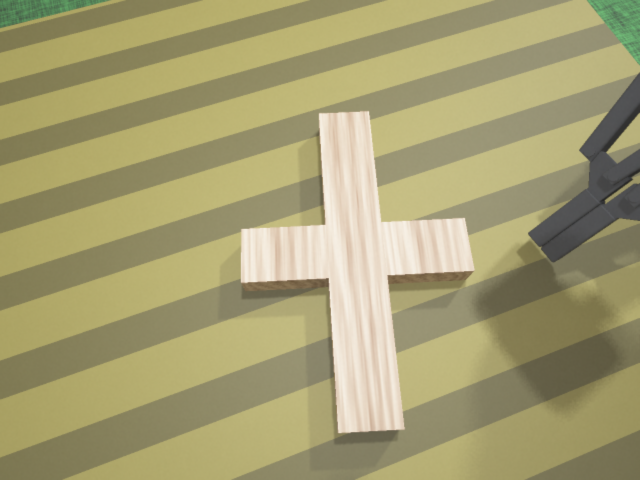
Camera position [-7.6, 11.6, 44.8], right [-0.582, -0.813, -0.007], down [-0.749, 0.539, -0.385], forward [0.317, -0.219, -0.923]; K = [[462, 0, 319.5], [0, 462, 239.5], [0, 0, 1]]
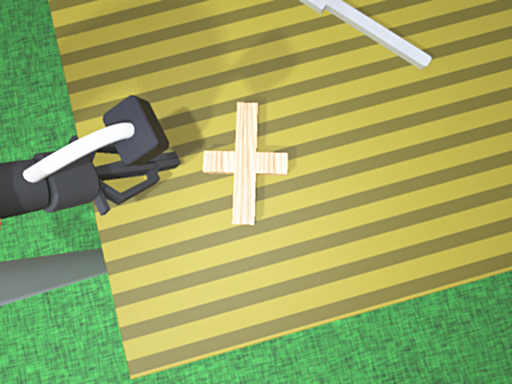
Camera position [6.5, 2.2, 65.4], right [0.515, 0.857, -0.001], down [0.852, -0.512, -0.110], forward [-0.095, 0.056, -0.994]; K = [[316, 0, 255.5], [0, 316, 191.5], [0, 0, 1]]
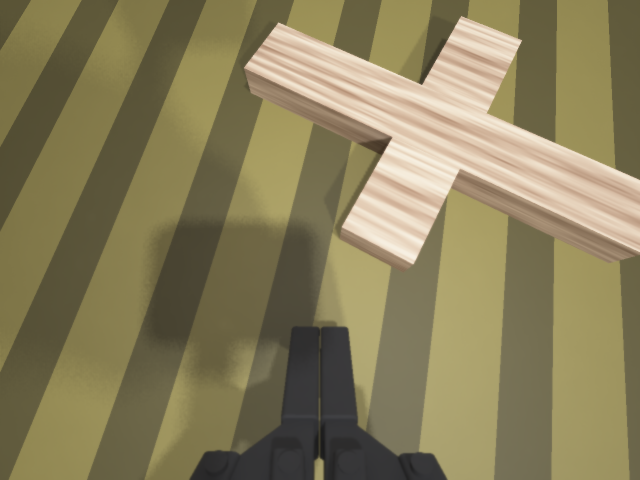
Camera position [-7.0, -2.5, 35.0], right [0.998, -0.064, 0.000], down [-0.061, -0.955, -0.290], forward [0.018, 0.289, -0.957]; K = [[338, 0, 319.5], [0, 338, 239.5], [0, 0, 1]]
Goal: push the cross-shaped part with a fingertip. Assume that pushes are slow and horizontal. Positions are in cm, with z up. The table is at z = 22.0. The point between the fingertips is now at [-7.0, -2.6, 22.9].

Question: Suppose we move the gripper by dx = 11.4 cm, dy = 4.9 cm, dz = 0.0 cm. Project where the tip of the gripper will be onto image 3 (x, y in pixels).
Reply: [604, 193]

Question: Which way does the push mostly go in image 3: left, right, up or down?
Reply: right

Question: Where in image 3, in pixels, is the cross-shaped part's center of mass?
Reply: [434, 136]

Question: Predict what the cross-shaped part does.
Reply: It slides, and turns counterclockwise by about 15° (seen from above).
